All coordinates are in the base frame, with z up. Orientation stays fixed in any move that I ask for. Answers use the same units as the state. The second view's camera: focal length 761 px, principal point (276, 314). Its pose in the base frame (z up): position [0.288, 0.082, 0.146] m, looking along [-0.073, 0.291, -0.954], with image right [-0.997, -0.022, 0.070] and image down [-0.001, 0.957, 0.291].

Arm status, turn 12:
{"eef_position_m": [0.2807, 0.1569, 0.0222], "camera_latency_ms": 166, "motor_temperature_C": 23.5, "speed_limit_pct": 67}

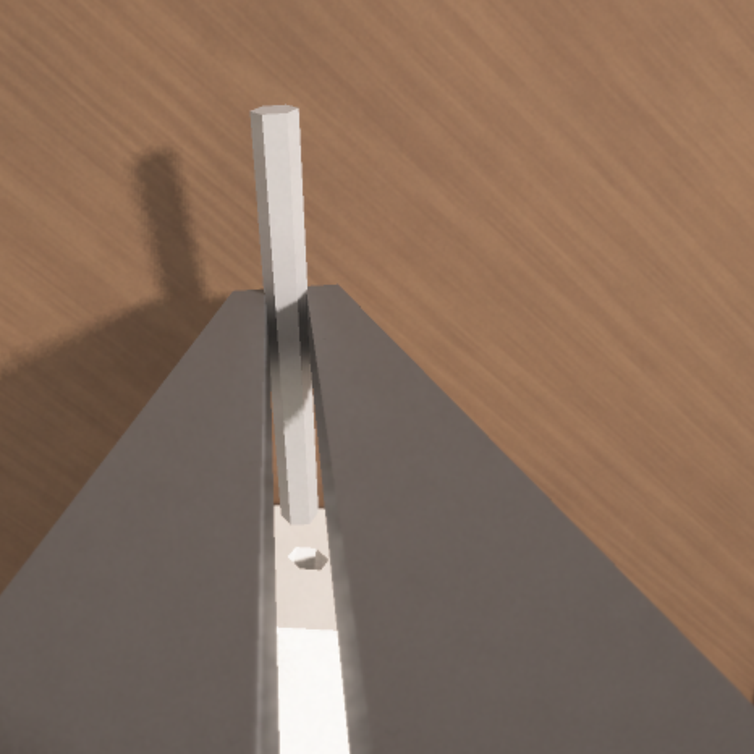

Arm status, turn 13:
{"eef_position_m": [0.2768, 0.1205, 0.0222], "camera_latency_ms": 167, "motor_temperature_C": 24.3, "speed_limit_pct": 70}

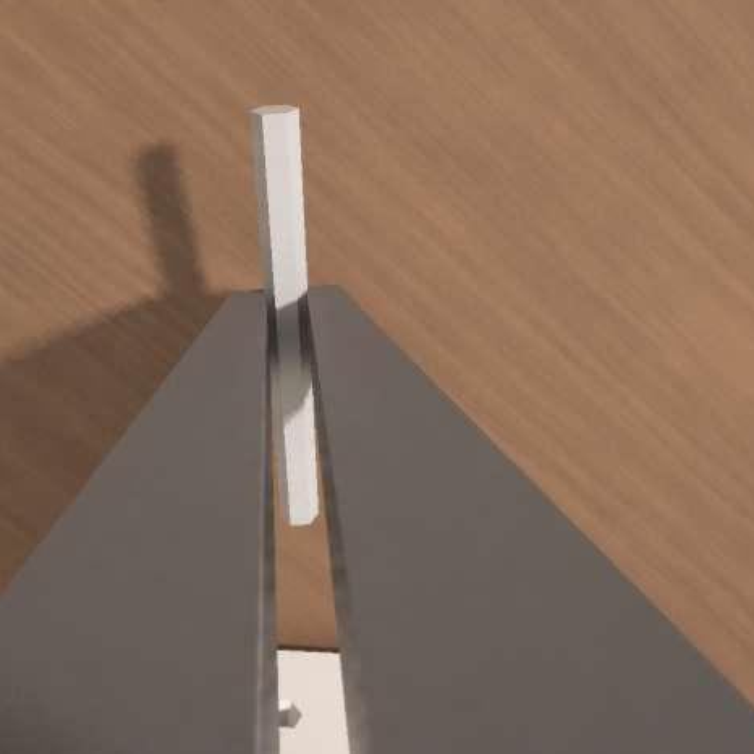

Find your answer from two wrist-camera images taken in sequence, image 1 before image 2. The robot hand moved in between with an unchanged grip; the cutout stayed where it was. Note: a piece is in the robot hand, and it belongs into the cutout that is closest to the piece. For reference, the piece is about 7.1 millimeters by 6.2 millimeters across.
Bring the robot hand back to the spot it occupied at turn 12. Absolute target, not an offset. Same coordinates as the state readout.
[0.2807, 0.1569, 0.0222]
